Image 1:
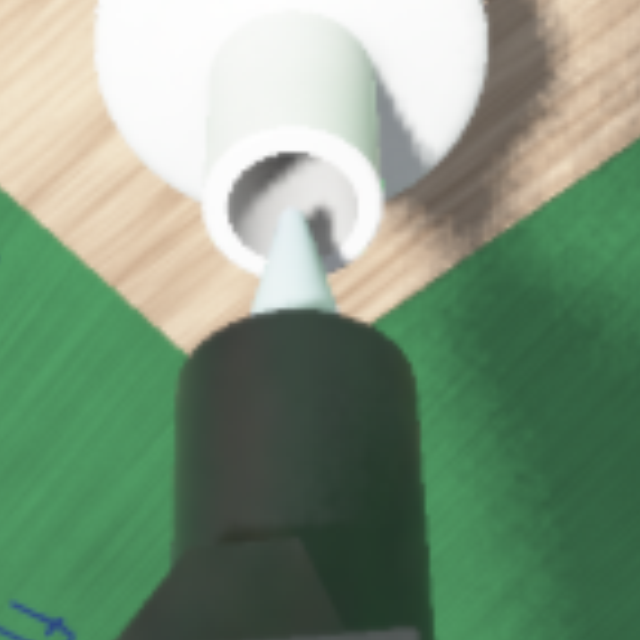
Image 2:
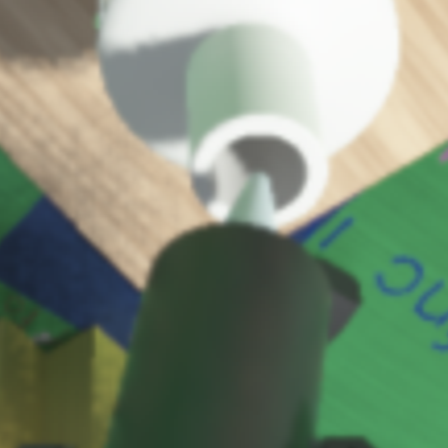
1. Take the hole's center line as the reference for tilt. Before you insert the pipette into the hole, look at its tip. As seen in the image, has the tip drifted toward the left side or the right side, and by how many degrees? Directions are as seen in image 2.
The right side, 8 degrees
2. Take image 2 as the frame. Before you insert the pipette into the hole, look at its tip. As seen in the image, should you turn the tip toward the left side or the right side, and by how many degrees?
The left side, 8 degrees
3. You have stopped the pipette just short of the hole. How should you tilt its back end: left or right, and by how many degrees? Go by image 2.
Right, 8°
